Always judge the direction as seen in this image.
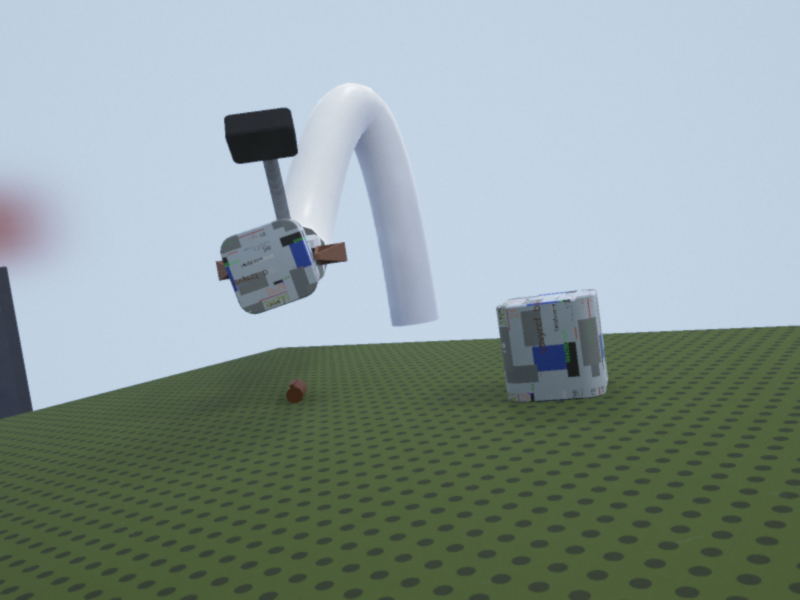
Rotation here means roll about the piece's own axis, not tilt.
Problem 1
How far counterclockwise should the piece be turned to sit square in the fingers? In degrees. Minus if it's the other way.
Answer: -11
